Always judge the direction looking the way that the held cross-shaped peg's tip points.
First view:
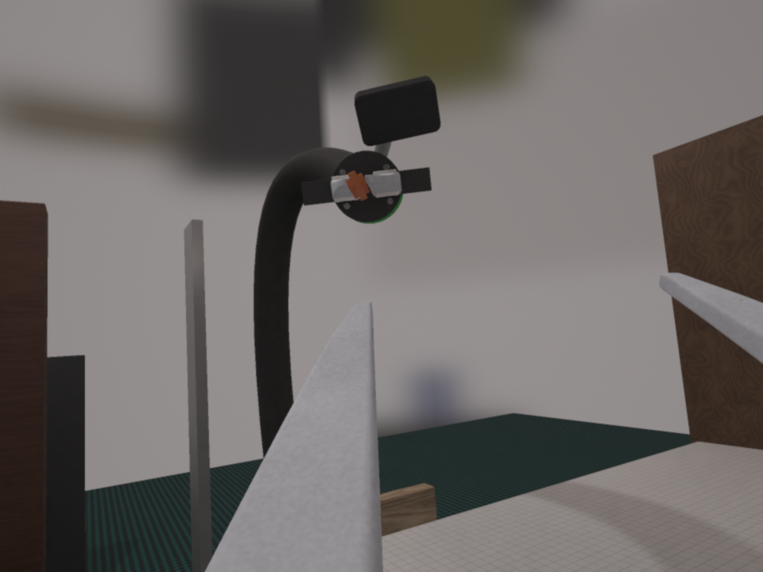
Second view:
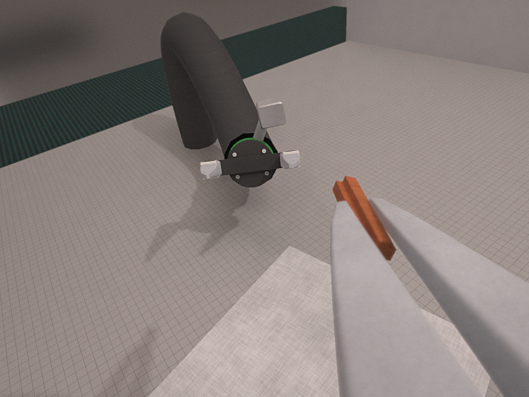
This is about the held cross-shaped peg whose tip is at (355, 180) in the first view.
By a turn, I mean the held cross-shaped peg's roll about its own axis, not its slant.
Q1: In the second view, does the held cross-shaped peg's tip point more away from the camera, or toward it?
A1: away
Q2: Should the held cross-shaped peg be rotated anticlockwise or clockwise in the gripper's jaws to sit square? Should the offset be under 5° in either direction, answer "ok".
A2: anticlockwise
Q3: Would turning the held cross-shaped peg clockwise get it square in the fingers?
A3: no
